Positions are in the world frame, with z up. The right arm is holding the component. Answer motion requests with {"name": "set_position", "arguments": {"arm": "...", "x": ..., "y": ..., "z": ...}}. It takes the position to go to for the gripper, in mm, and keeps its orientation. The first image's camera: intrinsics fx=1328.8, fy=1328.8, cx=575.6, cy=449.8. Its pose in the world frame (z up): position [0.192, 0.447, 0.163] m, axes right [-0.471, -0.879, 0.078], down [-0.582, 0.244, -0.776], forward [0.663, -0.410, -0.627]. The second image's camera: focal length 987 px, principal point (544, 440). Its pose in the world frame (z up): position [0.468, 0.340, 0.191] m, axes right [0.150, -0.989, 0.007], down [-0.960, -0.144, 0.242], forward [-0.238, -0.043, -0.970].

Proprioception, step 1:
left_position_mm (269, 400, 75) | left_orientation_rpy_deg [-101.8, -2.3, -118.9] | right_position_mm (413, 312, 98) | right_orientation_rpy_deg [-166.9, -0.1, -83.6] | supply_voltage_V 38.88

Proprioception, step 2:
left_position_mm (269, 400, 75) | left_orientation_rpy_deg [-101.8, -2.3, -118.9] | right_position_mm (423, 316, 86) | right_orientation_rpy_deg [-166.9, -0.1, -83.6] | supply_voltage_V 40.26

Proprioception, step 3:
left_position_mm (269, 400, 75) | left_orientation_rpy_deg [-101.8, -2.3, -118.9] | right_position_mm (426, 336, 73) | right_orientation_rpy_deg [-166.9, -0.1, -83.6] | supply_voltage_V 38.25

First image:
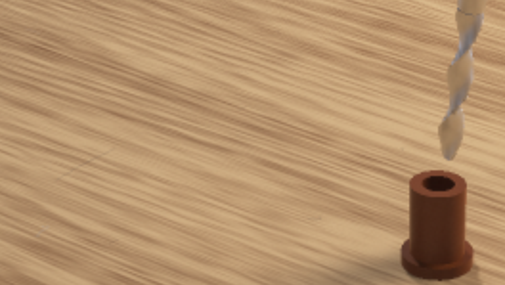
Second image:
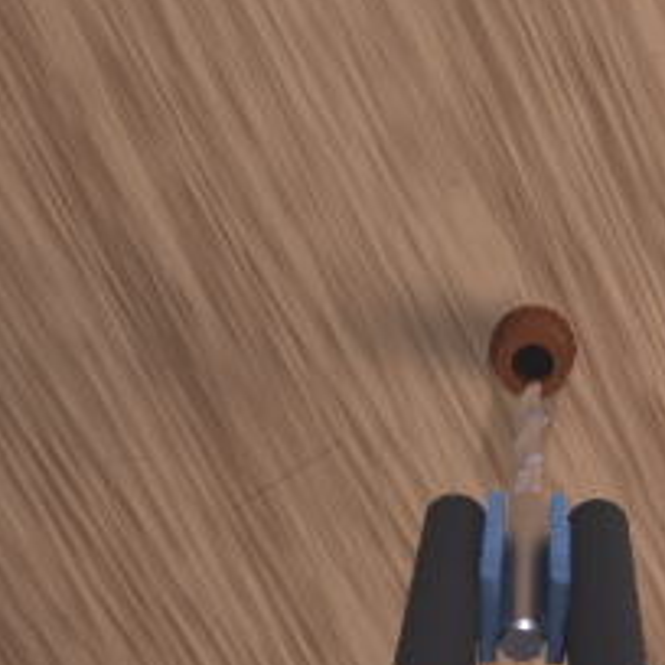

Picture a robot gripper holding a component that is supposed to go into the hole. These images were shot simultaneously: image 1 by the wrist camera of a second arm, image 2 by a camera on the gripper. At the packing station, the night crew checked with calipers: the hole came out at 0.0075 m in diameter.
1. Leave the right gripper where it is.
{"name": "set_position", "arguments": {"arm": "right", "x": 426, "y": 336, "z": 73}}
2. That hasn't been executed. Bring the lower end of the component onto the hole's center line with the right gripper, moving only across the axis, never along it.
{"name": "set_position", "arguments": {"arm": "right", "x": 430, "y": 336, "z": 73}}
